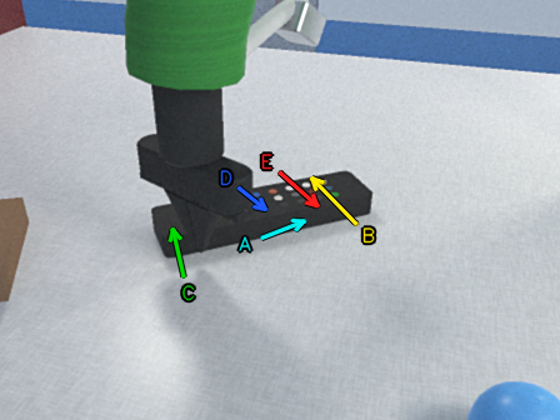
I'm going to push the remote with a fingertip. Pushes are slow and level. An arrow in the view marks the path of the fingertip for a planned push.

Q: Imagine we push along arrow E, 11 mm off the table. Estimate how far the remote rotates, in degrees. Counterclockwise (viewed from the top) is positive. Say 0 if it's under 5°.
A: -23
